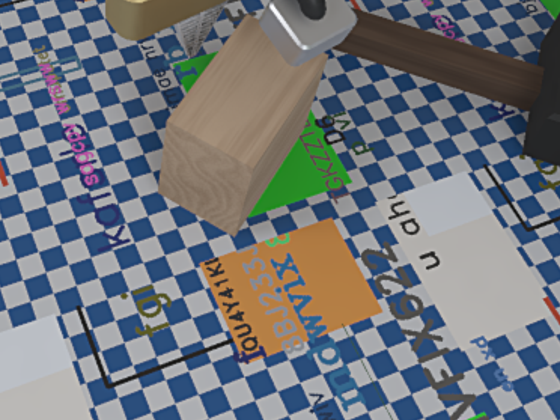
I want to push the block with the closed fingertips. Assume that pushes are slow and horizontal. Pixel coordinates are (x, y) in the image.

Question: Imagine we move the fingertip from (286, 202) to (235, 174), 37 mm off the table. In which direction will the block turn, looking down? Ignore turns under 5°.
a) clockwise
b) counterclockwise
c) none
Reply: a
